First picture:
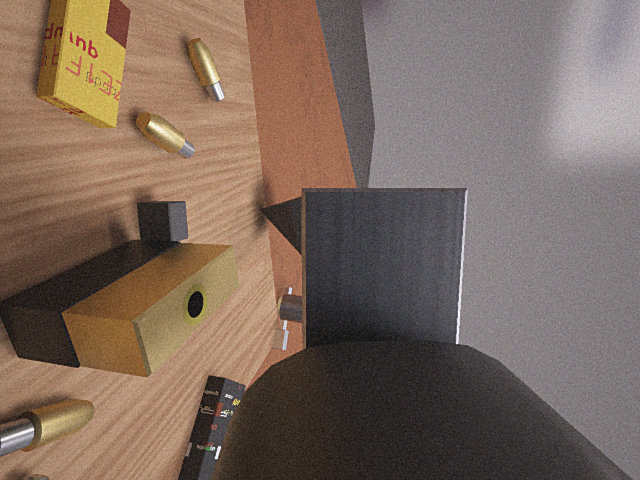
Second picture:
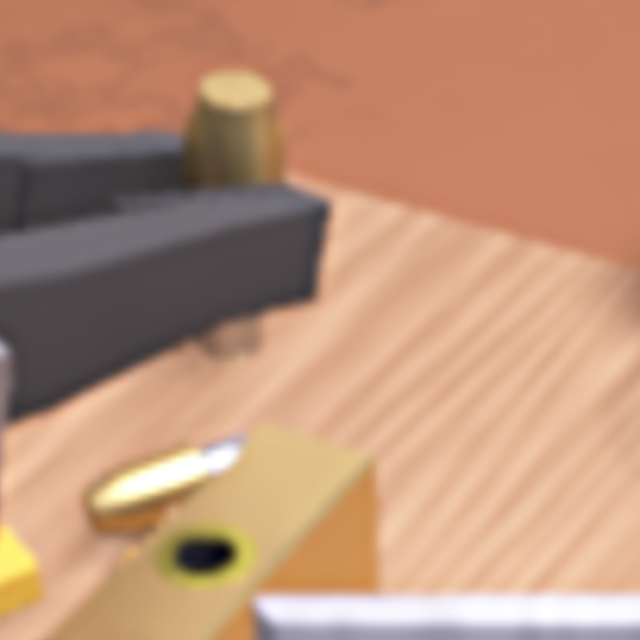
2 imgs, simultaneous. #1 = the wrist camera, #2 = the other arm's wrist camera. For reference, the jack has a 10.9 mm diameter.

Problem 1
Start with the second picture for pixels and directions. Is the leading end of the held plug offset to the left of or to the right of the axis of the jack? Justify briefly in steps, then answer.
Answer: Tip at (228, 348), jack at (205, 555)
Gap along the axis ≈ 33.1 mm
Pushed straight in, it lands at (244, 531)
Its miss has a component of 41.3 px right
Scale that way ≈ 6.26 px/mm
Offset = 41.3 / 6.26 = 6.6 mm
Answer: Right
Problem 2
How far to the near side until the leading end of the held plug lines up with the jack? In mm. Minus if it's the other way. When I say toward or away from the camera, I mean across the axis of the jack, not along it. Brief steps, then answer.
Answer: The second picture: tip at (228, 348), jack at (205, 555)
The first picture: tip at (279, 306), jack at (195, 304)
Let g be the gap along the axis, d the offset away from the second picture's camera, and s the offset to the right in the second picture
s ≈ 6.6 mm
In the second picture it looks 29.3 mm out along the axis: 0.79 g + 0.61 d - 0.01 s = 29.3
In the first picture it looks -2.6 mm across the axis (down is positive): -0.94 d + 0.35 s = -2.6
Solving: g = 33.1 mm, d = 5.2 mm
Answer: 5.2
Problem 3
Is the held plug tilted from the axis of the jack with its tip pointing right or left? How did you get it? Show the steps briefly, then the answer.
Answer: Tip at (228, 348)
30 mm back along its center line: (233, 154)
If it were straight, that would be at (211, 151)
The difference has a component of 22.2 px right
At about 7.38 px/mm, that's 22.2 / 7.38 = 3.0 mm
Its rear end leans asin(3.0 / 30) = 6° that way, so its tip points left
Answer: Left
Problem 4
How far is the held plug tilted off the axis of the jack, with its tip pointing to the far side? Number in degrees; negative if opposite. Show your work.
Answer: Tip at (228, 348)
30 mm back along its center line: (233, 154)
If it were straight, that would be at (211, 151)
The difference has a component of 3.4 px to the near side
At about 3.57 px/mm, that's 3.4 / 3.57 = 1.0 mm
Its rear end leans asin(1.0 / 30) = 2° that way, so its tip points to the far side
Answer: 2
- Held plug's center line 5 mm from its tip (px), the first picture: (291, 307)
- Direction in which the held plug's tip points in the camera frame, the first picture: [-0.97, -0.12, 0.20]
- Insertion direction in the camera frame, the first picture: [-0.96, -0.04, 0.26]
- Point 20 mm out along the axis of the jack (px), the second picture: (193, 448)
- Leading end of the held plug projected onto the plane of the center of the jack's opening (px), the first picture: (207, 299)
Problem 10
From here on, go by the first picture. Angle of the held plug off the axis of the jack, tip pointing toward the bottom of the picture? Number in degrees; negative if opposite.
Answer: -4
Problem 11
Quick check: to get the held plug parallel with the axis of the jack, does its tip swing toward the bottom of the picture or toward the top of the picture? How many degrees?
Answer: 4° down
